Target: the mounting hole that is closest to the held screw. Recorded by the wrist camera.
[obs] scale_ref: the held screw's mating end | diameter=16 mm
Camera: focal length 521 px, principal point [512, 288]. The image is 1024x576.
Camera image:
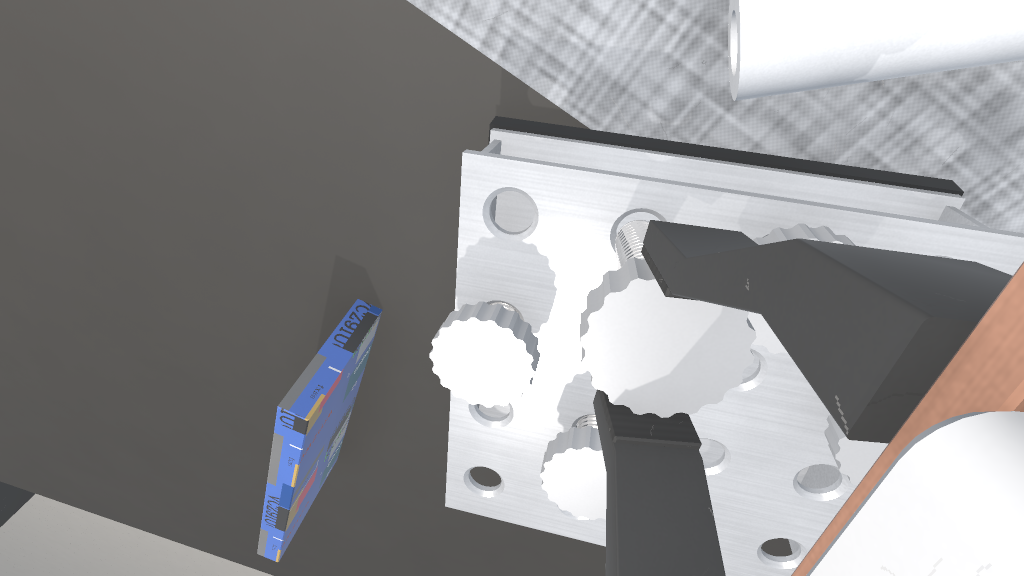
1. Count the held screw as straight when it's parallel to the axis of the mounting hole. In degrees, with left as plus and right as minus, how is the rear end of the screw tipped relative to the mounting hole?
-5°
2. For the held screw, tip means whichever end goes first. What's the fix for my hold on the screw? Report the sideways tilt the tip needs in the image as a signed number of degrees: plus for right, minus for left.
5°
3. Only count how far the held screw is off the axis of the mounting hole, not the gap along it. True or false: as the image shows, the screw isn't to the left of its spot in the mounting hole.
False
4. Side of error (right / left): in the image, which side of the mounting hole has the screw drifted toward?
Left
